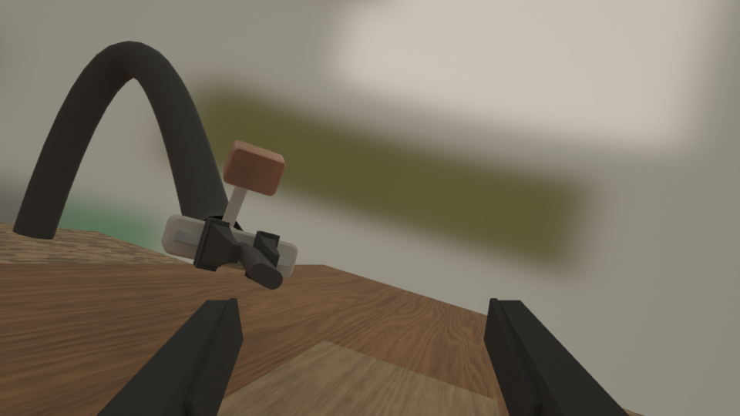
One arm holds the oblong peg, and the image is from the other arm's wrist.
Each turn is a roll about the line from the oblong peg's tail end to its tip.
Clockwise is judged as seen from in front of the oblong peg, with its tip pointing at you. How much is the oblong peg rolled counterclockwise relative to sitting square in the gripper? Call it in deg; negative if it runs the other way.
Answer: -15
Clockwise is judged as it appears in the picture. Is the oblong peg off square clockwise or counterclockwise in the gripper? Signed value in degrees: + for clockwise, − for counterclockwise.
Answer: +15
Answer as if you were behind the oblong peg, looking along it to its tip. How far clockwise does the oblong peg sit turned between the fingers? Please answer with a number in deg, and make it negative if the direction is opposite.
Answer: -15
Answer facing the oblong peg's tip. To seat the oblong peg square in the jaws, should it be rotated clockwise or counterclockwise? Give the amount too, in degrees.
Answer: 15° counterclockwise
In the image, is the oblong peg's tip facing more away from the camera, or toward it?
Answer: toward
